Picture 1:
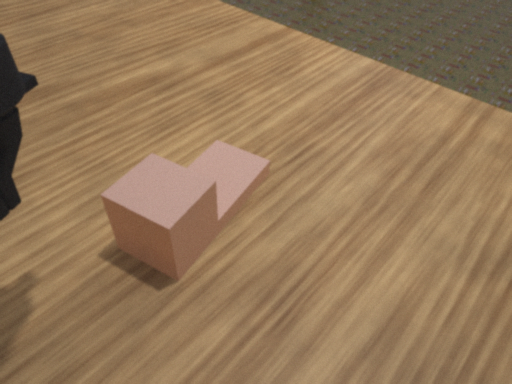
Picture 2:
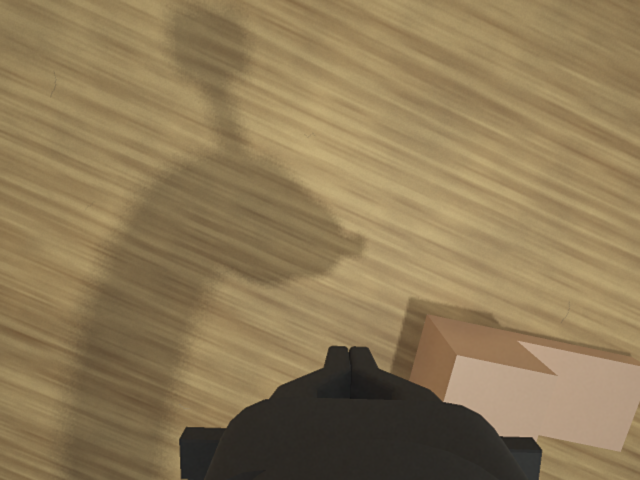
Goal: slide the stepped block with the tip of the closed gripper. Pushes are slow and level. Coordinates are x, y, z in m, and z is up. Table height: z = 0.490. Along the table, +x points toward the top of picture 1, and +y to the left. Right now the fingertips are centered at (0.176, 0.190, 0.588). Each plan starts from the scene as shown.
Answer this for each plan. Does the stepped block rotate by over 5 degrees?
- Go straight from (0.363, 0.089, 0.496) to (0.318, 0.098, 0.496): No.
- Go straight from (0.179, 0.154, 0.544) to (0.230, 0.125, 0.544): No.
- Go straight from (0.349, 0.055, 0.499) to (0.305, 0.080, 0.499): No.
